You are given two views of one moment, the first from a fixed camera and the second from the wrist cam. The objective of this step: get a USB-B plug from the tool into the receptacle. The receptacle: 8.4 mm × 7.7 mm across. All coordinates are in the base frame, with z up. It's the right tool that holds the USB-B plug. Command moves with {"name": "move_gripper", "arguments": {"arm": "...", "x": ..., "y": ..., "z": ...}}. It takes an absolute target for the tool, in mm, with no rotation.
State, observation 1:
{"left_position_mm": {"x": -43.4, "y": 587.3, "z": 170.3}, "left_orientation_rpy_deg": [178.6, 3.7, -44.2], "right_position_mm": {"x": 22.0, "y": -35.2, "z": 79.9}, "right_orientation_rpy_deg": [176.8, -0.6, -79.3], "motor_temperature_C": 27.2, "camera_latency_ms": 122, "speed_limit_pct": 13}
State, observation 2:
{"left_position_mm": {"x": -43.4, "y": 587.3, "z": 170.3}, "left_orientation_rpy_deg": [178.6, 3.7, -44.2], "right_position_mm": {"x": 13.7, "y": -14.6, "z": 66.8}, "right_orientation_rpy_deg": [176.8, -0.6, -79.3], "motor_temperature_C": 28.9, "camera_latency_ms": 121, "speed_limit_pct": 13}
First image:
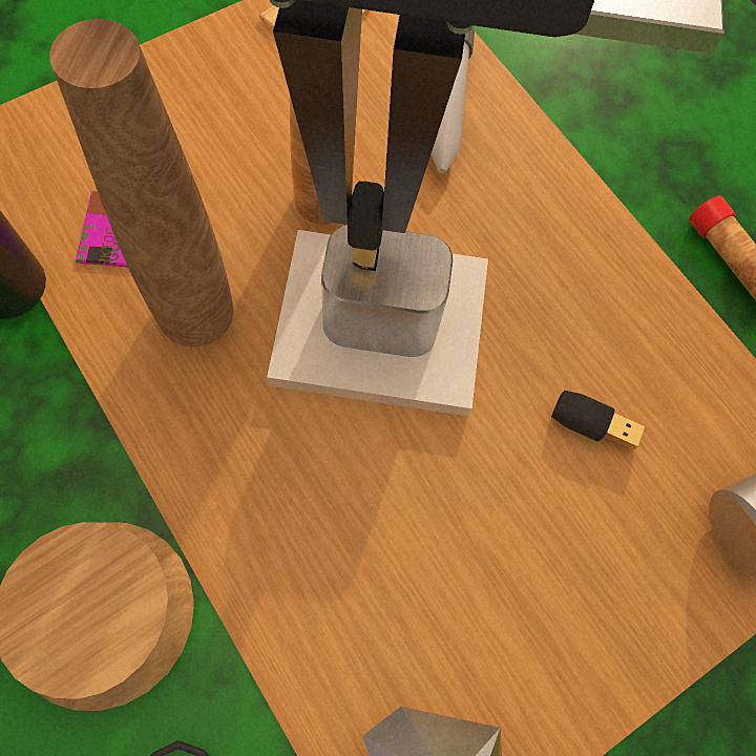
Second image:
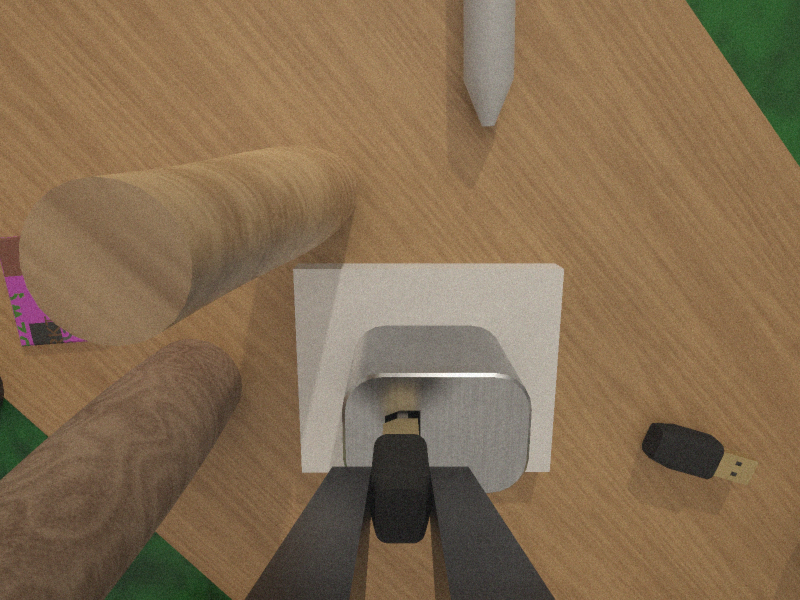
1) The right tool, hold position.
{"name": "move_gripper", "arguments": {"arm": "right", "x": 13.7, "y": -14.6, "z": 66.8}}
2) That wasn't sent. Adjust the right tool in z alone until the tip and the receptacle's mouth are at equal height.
{"name": "move_gripper", "arguments": {"arm": "right", "x": 13.7, "y": -14.6, "z": 64.6}}
